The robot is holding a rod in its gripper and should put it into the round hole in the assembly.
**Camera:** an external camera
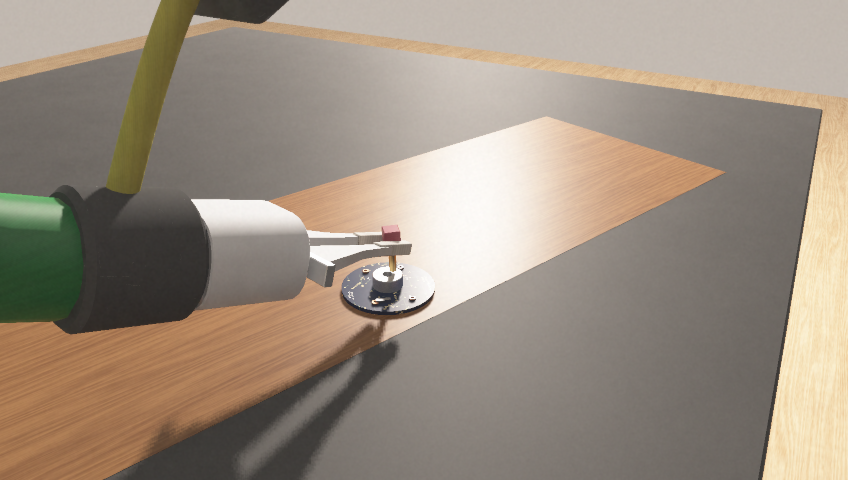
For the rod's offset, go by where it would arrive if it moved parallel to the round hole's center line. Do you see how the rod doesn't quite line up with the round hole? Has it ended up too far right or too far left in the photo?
It's ended up too far right.
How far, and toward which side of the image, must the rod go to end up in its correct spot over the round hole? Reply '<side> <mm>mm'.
left 3.6mm
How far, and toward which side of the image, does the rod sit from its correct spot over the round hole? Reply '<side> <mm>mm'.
right 3.6mm
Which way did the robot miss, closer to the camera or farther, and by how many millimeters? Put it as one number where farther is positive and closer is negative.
+2.6 mm
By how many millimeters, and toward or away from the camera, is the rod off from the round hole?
2.6 mm away from the camera.
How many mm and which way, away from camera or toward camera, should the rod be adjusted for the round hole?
2.6 mm toward the camera.
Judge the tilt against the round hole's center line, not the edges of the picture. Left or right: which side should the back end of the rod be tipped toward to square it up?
Right
